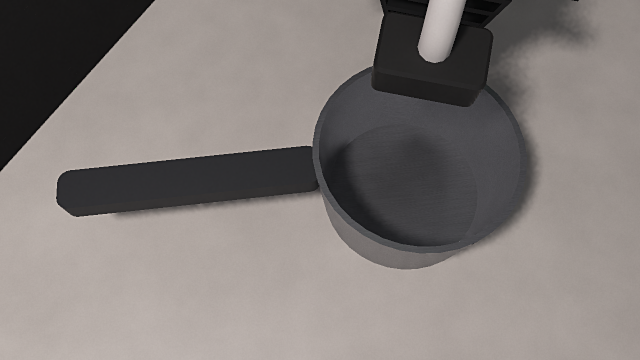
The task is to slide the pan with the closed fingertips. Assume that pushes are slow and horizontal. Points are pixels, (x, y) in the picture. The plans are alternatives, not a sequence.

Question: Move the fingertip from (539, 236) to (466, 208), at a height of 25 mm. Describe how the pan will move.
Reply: It slides along with almost no turn.

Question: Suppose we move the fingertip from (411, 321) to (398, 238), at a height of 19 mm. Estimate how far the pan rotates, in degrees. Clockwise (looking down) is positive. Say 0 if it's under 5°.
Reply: 0

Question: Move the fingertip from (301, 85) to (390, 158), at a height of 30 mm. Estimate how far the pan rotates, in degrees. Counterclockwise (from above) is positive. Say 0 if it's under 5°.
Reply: -15

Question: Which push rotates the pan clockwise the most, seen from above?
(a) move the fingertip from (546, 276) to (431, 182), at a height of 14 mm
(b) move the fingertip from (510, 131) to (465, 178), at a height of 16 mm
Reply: (b)

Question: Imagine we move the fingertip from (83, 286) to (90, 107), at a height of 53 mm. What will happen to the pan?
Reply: It slides, and turns clockwise by about 20° (seen from above).

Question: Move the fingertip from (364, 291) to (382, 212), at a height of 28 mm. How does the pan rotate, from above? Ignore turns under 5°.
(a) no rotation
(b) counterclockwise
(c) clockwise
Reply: a

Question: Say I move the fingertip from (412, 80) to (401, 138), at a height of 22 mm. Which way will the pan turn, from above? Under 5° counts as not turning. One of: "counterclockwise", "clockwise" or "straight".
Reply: straight
